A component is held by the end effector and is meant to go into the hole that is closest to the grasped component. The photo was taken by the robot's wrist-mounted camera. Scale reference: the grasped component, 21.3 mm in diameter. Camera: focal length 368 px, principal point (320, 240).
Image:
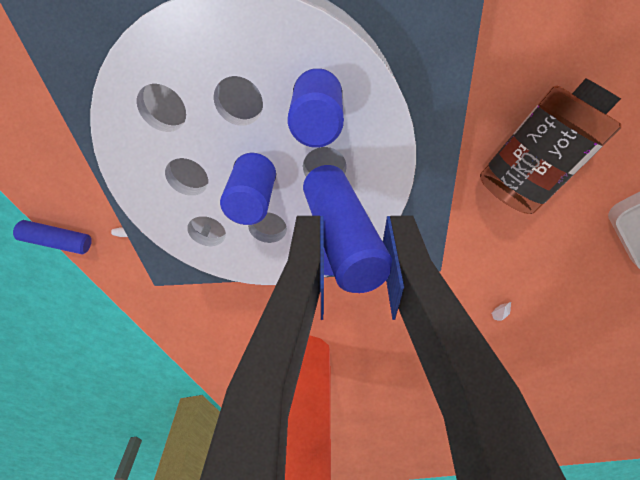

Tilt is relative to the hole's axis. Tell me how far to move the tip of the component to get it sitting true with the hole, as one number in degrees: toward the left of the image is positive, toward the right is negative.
-14°

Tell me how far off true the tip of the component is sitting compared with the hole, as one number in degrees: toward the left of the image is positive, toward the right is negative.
14°

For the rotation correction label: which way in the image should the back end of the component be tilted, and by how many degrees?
Left, 14°

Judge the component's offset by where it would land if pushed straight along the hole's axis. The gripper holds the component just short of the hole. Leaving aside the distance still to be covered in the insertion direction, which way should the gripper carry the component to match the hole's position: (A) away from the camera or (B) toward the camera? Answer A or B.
B

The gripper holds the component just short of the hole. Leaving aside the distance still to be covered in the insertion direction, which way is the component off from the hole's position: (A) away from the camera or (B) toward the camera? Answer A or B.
A

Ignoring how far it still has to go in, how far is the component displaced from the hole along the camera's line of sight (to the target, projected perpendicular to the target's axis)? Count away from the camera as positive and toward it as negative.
+2 mm
